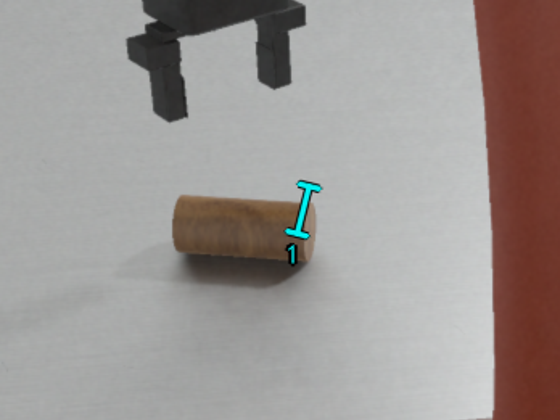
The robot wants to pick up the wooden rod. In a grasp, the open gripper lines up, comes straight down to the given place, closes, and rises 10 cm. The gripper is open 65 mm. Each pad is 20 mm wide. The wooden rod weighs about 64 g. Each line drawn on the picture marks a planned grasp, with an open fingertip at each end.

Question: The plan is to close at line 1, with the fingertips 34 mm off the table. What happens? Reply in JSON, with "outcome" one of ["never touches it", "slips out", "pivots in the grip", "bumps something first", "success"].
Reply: {"outcome": "slips out"}
